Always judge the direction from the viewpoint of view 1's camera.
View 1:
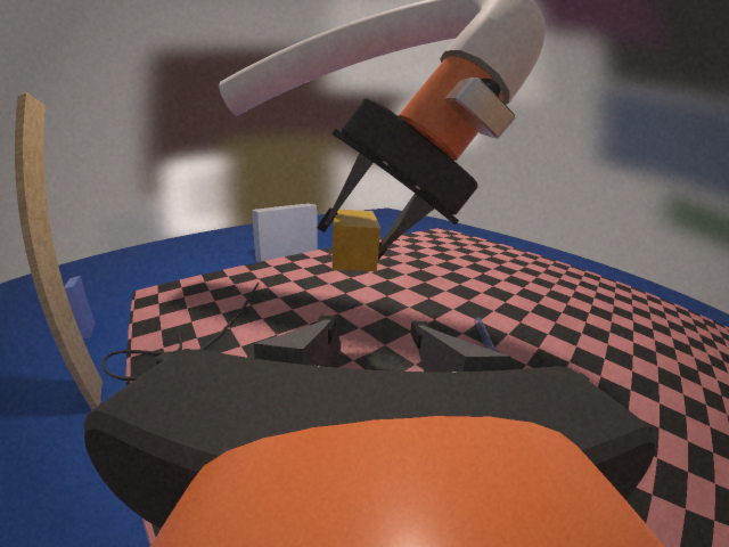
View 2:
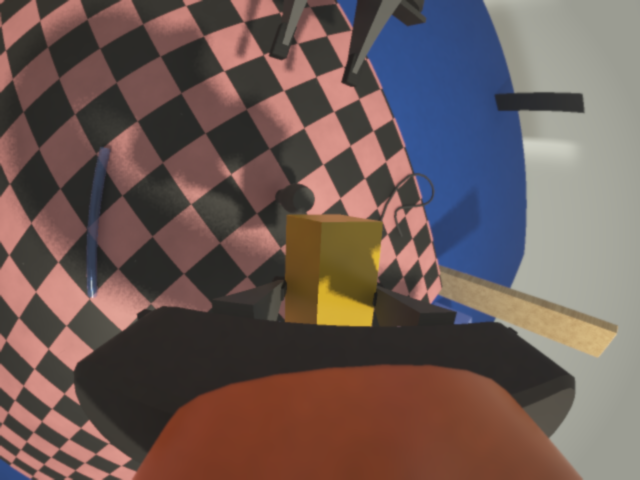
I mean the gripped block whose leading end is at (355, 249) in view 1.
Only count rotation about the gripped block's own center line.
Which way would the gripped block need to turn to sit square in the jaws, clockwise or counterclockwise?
clockwise
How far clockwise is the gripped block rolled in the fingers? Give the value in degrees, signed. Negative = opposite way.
-32
